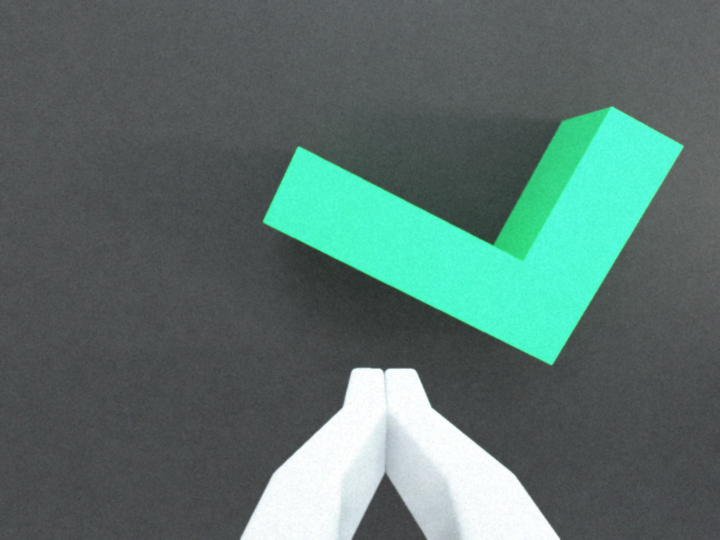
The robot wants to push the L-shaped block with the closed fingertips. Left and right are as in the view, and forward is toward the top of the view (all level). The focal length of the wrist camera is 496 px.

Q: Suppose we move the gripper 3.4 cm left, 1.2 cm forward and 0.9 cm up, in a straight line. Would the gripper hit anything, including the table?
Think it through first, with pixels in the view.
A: Path of the gripper's tip: (383, 402) to (260, 377)
Height above the table: 2.4 cm to 3.2 cm
Nothing is in the way.
Answer: No.

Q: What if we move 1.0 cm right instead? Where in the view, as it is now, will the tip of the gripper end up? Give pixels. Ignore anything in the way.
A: (417, 402)
